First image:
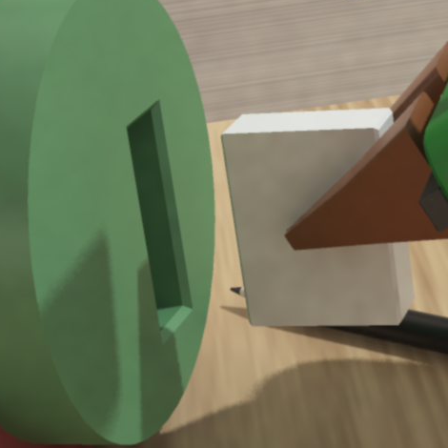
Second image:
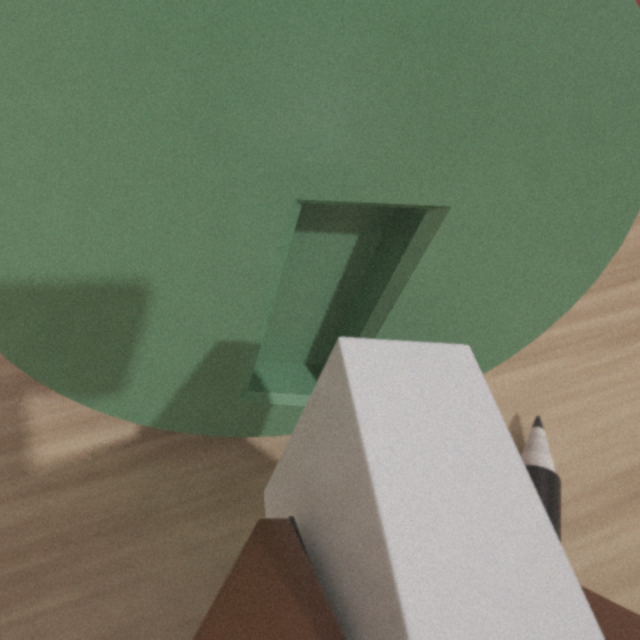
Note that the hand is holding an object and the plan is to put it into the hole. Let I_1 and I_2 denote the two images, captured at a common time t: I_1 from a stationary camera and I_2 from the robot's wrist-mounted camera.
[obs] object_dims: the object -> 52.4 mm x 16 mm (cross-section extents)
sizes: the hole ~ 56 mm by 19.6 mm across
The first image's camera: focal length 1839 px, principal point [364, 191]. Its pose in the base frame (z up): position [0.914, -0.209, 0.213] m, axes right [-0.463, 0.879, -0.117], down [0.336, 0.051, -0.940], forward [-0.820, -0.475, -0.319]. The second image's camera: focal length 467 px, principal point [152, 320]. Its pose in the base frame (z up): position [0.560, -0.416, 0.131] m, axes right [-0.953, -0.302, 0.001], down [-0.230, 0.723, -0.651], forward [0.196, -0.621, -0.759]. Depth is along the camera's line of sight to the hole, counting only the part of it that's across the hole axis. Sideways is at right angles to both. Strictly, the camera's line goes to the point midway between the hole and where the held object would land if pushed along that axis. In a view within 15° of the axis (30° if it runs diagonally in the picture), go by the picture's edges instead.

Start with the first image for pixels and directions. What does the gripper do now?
It's lined up and straight, so push it straight in.
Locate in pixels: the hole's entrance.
[161, 221]
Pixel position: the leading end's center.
[243, 220]
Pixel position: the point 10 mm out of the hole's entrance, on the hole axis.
[196, 220]
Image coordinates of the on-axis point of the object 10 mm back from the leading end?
[280, 219]
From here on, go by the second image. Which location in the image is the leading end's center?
[338, 432]
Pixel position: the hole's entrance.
[318, 328]
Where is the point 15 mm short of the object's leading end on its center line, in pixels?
[357, 524]
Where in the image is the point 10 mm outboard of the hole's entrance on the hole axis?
[327, 369]
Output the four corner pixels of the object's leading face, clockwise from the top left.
[342, 336], [455, 343], [336, 491], [268, 486]
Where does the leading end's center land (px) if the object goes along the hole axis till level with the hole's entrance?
[318, 328]
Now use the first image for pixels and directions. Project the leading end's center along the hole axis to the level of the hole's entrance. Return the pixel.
[161, 222]
